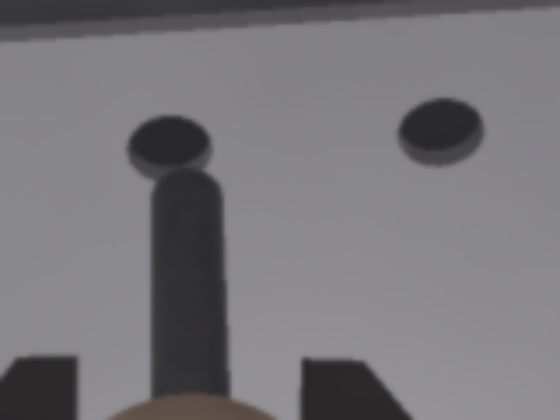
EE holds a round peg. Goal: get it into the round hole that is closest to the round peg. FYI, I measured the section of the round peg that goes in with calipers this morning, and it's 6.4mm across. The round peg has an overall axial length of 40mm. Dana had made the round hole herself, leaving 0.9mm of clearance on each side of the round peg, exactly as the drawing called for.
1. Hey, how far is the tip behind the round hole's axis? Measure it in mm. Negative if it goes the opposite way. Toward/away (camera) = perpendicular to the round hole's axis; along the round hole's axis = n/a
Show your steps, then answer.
Tip at [187, 191], round hole at [169, 149]
Gap along the axis ≈ 10.7 mm
Pushed straight in, it lands at [184, 118]
Its miss has a component of 30.4 px toward the viewer
Scale that way ≈ 8.52 px/mm
Offset = 30.4 / 8.52 = 3.6 mm
So: -3.6
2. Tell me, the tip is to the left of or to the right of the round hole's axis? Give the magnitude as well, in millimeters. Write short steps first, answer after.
Tip at [187, 191], round hole at [169, 149]
Gap along the axis ≈ 10.7 mm
Pushed straight in, it lands at [184, 118]
Its miss has a component of 15.5 px to the right
Scale that way ≈ 10.71 px/mm
Offset = 15.5 / 10.71 = 1.4 mm
So: Right, 1.4 mm
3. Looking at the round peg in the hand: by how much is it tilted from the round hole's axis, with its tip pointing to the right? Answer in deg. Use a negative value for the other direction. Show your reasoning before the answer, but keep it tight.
Tip at [187, 191]
20 mm back along its center line: [189, 346]
If it were straight, that would be at [193, 347]
The difference has a component of 3.6 px to the left
At about 12.35 px/mm, that's 3.6 / 12.35 = 0.3 mm
Its rear end leans asin(0.3 / 20) = 1° that way, so its tip points to the right
So: 1
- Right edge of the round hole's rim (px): [212, 148]
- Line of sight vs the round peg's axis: 39°
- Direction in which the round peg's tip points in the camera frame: [0.01, -0.56, 0.83]
